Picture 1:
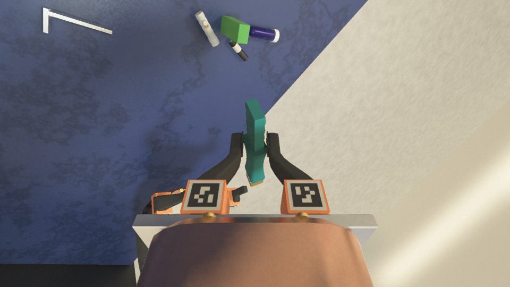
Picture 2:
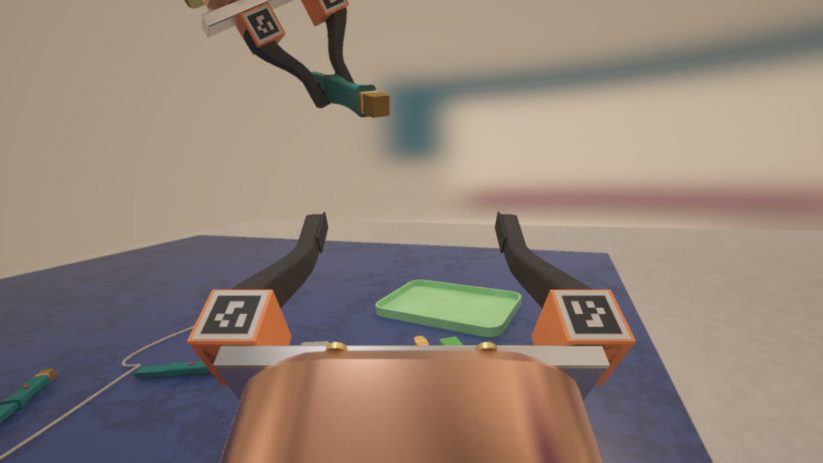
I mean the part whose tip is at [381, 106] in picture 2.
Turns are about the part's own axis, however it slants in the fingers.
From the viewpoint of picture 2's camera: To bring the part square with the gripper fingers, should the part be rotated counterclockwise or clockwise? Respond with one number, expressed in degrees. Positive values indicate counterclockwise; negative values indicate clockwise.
21

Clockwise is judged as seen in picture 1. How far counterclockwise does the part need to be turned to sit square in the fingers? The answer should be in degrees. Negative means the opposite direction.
-21

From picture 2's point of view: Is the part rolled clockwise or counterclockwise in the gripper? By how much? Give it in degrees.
Clockwise, 21°
